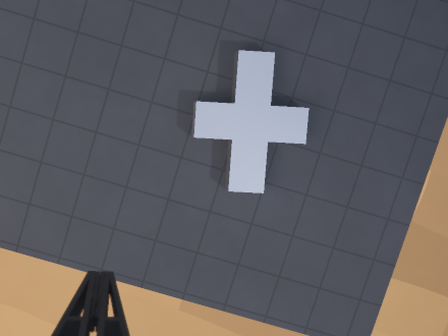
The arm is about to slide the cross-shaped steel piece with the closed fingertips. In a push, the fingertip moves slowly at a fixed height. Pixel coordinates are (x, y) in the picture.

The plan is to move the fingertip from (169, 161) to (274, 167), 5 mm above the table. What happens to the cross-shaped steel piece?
It slides, and turns counterclockwise by about 40° (seen from above).

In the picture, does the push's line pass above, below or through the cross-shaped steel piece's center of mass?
Below it

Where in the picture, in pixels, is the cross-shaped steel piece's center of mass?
(249, 122)
